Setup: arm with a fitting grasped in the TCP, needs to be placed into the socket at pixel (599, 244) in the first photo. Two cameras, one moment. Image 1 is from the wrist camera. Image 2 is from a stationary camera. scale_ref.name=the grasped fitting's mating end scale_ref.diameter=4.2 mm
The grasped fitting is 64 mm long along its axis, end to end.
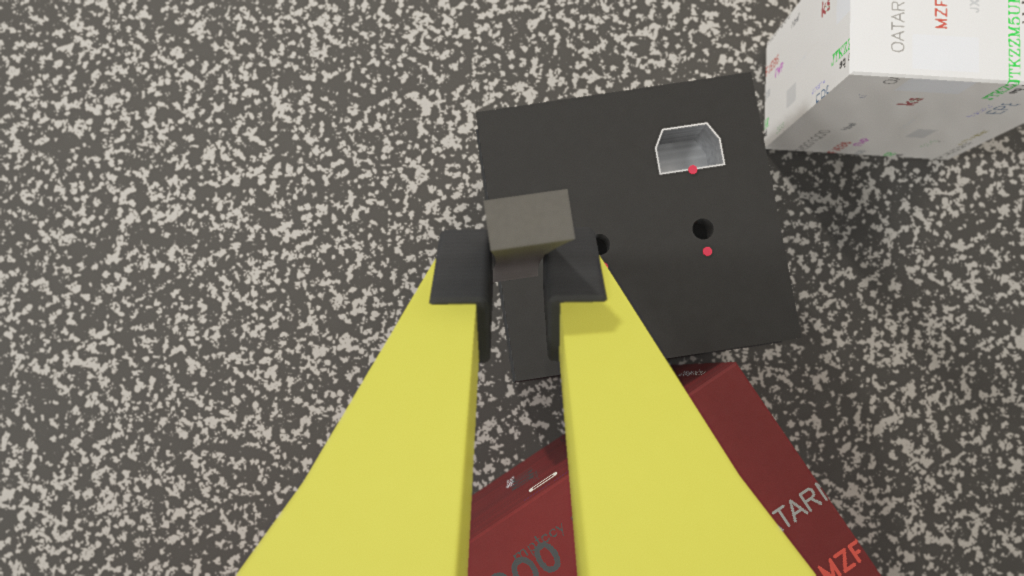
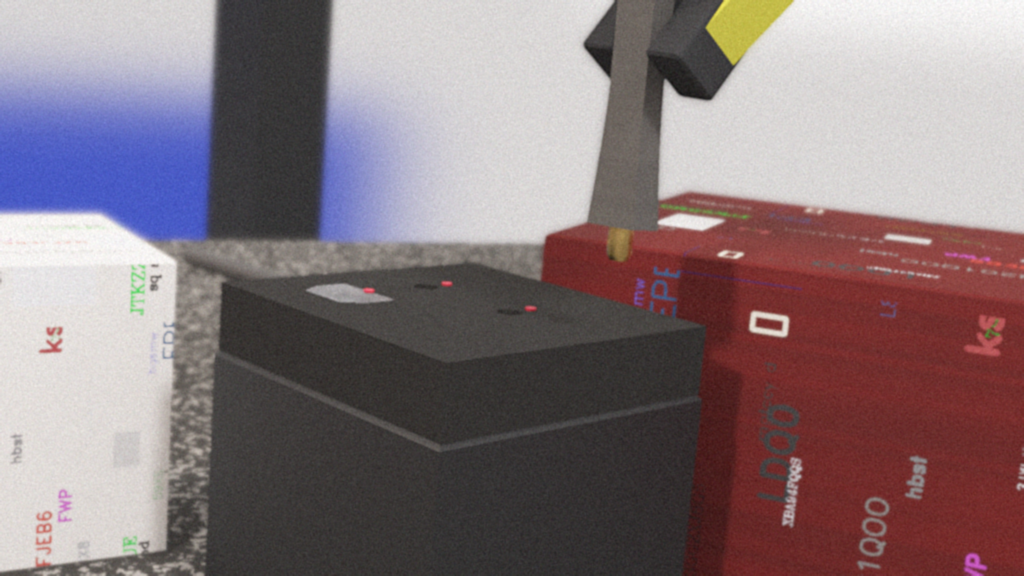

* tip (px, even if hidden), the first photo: (507,266)
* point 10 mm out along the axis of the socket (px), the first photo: (604,236)
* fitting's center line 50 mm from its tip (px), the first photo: (522,234)
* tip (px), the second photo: (618,260)
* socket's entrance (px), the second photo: (509,312)
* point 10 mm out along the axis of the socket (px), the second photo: (514,257)
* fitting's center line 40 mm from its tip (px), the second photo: (643,20)
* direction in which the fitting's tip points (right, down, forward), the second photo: [-0.09, 0.99, 0.13]
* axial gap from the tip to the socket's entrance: 13.2 mm
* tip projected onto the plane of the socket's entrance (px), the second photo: (610,336)
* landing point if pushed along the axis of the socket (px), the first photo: (507,274)
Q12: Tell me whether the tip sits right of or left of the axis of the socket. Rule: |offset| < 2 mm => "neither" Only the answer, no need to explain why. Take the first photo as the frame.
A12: left
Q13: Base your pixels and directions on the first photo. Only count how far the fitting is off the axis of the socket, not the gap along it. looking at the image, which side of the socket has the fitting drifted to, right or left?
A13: left
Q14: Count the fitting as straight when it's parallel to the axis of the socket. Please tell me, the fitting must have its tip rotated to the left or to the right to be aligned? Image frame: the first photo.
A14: To the right.
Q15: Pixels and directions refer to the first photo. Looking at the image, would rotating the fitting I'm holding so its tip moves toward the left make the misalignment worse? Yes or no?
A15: Yes
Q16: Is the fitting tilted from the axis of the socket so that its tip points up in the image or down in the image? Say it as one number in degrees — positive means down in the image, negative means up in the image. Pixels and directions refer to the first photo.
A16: -2
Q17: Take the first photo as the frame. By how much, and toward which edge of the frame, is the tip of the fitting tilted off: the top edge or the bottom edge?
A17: 2° toward the top edge
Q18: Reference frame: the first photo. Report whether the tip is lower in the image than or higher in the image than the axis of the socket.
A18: lower
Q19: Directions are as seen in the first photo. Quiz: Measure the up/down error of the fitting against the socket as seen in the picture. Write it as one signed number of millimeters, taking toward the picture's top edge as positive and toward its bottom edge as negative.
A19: -6.9 mm
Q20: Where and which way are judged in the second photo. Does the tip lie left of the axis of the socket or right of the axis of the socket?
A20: right
